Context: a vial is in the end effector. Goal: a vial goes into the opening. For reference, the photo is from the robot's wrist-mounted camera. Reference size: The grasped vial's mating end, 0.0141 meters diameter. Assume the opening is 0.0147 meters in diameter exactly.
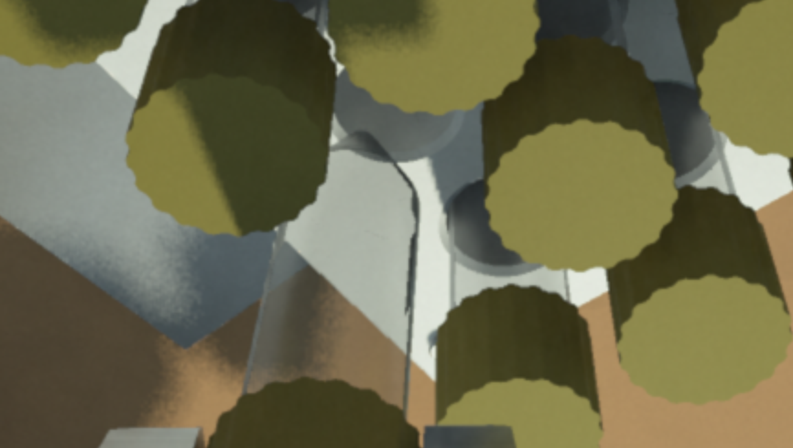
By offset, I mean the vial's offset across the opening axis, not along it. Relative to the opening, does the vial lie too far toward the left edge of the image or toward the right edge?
It lies too far toward the left edge.
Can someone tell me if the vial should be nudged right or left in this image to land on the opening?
It should be nudged right.
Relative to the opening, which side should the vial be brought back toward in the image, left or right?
Right
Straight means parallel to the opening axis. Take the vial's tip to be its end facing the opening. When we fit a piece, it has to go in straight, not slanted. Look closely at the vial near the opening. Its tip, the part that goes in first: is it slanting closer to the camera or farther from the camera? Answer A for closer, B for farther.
B
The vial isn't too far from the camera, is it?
No, it isn't.
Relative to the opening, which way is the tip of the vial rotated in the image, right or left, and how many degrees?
Right, 2 degrees
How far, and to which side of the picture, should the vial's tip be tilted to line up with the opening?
2° to the left
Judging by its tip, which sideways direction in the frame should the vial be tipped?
Left
